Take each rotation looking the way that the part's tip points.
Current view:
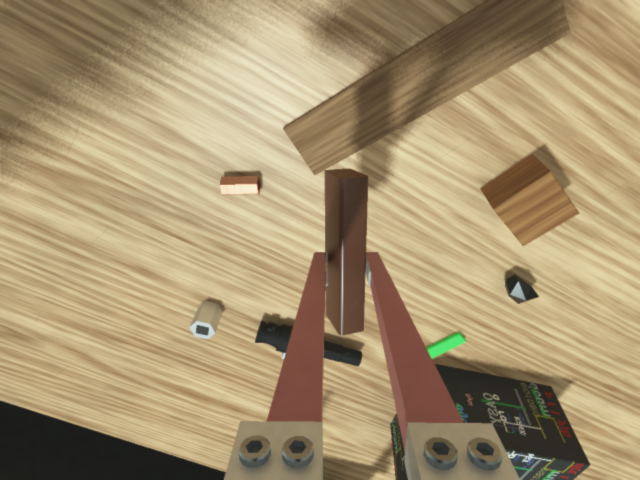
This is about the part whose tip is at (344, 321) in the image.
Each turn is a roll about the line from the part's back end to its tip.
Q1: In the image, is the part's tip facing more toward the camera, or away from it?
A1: Away
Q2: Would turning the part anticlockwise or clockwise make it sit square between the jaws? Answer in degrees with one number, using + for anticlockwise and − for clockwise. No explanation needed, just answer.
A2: -19
